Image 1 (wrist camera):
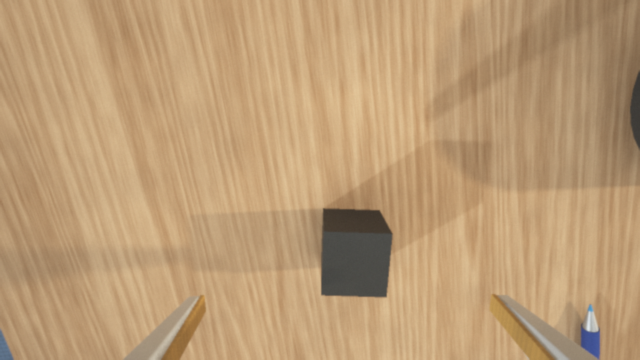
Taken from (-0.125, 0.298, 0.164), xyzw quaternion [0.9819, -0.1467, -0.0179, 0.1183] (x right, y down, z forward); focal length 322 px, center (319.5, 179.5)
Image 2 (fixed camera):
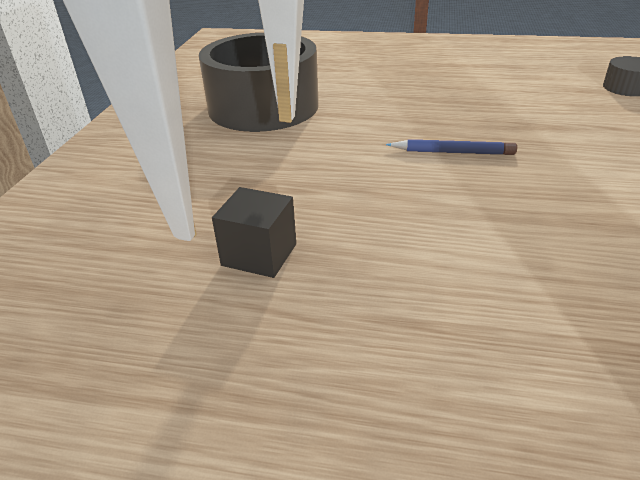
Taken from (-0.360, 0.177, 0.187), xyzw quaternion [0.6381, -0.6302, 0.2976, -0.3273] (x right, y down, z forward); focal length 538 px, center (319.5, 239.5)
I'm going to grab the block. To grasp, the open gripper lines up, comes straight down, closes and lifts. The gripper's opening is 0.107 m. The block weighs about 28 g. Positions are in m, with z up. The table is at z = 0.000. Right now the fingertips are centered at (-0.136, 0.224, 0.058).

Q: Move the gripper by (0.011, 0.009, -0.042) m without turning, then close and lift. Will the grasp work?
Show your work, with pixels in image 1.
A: Open fingertips: (249, 229) and (465, 228)
Their height above the table: 0.015 m
Way in: clear.
The fingers overlap it by 0.017 m from their tips.
Width at the pads: 0.030 m
Once gripped, the pads press on it head-on.
Weight: about 28 g
Center of mass: (352, 249), 0.011 m horizontally from the middle of where it's gripped
The pads can hold that.
Answer: Yes.

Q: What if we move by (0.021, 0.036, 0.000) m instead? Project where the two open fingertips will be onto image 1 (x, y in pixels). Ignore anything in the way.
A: (223, 199) and (532, 198)

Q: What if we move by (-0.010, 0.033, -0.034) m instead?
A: (183, 201) and (417, 200)
